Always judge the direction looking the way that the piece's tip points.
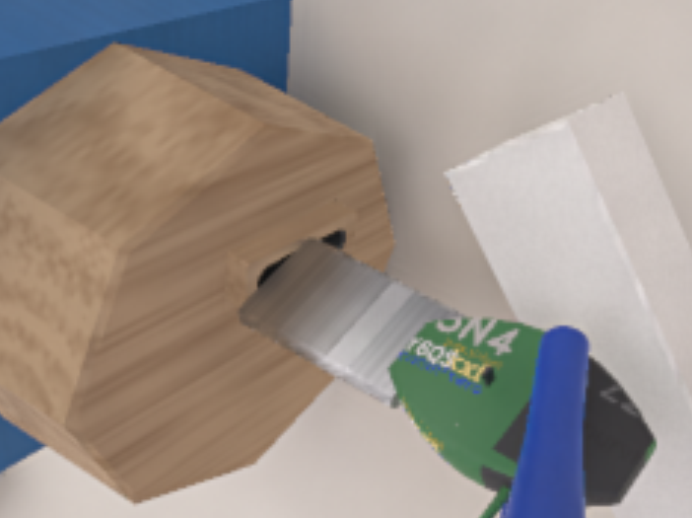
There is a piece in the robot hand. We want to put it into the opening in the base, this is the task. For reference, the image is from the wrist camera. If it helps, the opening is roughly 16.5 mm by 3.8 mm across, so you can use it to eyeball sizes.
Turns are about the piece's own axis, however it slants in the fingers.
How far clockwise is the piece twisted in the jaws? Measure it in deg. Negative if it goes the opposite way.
-26.0

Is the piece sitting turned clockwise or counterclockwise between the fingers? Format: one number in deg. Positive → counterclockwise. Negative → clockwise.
26.0
